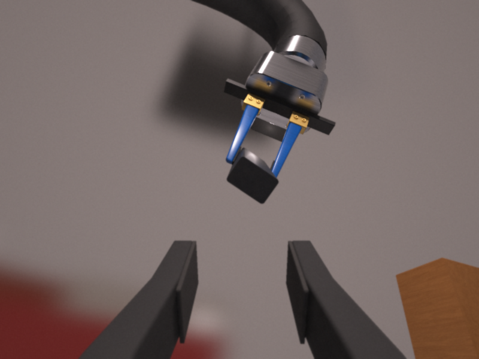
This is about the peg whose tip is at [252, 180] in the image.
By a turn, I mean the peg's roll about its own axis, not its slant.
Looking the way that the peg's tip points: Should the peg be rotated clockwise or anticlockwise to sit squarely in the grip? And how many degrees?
clockwise, 12 degrees
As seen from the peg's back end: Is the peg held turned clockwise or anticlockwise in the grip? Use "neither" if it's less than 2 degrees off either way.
anticlockwise
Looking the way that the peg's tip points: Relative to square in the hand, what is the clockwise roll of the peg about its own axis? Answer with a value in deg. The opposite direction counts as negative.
-12
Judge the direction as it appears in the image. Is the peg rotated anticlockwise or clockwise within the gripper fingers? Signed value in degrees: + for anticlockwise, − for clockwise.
-12
